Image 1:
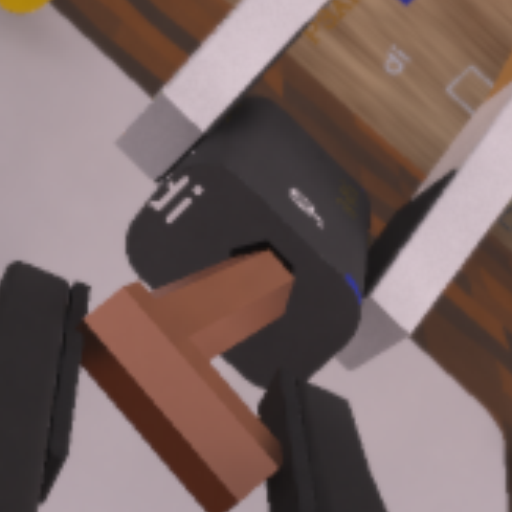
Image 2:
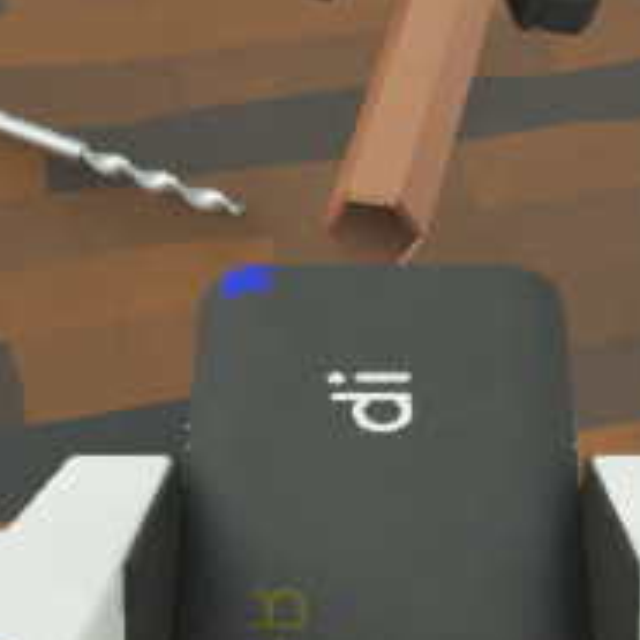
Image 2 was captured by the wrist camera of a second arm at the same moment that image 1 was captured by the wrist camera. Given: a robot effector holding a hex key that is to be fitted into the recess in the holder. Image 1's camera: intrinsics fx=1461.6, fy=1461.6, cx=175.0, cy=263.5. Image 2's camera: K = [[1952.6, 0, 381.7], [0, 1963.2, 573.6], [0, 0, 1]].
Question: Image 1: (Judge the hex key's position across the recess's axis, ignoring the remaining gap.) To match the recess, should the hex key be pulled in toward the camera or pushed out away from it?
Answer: Pushed out
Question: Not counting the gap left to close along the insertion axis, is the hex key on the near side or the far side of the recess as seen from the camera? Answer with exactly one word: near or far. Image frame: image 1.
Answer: near
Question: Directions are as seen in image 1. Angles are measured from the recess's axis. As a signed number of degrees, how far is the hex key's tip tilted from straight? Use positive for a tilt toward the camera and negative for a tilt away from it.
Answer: -5°
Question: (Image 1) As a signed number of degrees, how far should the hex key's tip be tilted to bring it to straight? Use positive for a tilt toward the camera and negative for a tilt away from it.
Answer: +5°
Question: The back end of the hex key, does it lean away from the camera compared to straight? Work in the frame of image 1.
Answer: No
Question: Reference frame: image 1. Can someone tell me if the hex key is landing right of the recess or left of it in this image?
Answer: It's landing right of it.
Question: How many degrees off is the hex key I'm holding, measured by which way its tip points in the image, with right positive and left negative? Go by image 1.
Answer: 11°
